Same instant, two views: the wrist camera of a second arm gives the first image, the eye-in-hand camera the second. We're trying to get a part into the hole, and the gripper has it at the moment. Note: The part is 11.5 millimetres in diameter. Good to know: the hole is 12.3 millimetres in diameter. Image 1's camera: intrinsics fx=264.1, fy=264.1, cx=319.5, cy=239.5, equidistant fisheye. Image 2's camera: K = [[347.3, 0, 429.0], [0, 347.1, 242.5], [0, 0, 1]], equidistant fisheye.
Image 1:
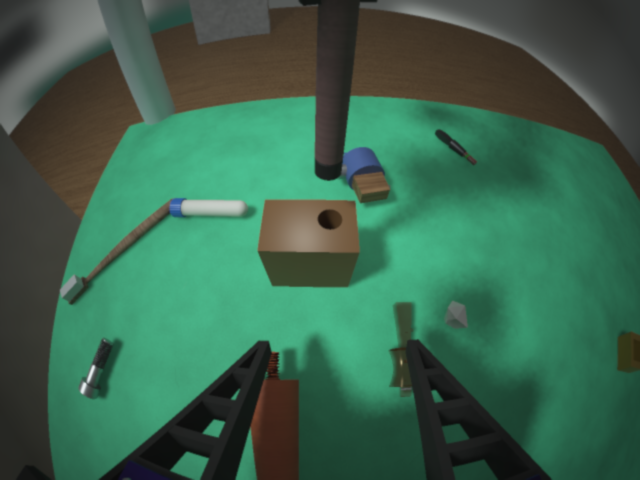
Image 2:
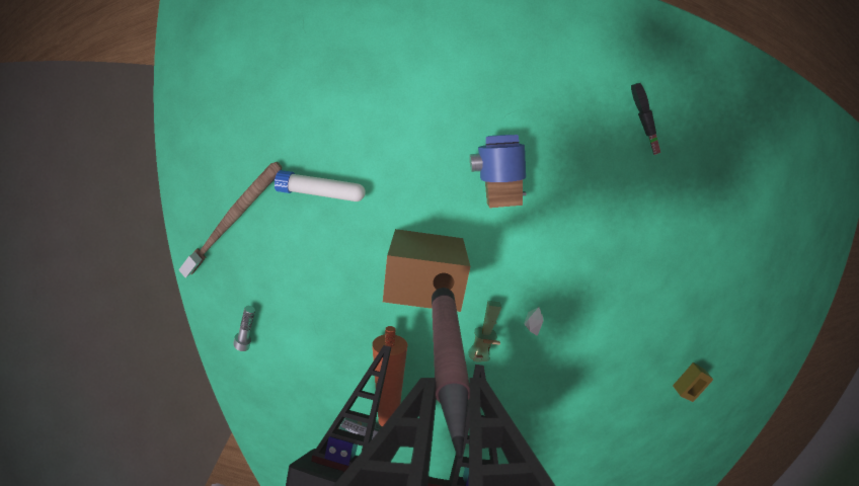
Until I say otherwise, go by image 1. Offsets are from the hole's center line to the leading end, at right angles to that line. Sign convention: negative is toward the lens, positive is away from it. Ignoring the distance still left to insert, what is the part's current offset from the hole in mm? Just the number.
5.1
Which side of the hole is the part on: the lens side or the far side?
the far side
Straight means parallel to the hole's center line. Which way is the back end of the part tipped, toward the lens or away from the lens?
Away from the lens
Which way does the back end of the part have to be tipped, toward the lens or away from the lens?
Toward the lens
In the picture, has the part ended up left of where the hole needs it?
Yes
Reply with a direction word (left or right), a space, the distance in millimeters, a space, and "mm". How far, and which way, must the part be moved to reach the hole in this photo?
right 2.5 mm
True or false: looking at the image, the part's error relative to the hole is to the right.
False
